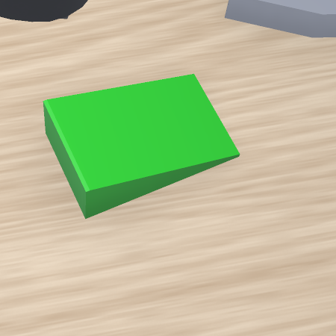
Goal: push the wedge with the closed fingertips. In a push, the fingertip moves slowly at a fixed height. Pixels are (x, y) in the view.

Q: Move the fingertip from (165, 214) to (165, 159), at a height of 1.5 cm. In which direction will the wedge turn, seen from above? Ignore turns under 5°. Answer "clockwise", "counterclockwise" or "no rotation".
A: counterclockwise
